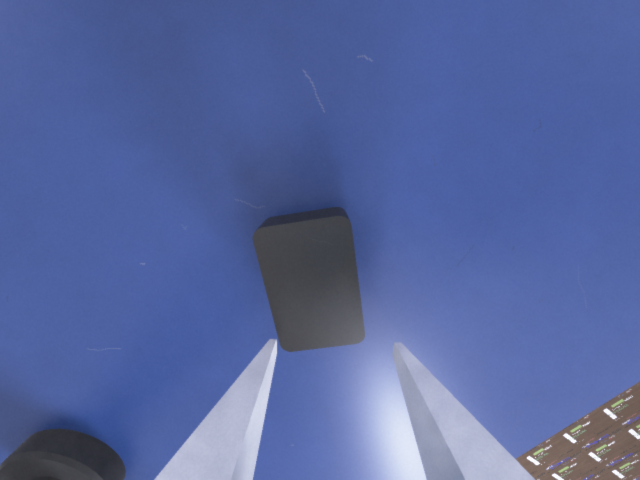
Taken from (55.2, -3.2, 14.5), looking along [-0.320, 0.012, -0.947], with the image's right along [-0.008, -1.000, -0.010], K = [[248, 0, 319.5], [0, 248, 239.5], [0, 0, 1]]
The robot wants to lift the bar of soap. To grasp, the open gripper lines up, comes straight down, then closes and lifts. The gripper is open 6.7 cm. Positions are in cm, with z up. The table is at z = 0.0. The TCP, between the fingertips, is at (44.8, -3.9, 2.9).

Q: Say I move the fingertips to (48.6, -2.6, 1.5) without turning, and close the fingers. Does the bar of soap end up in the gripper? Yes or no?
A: Yes
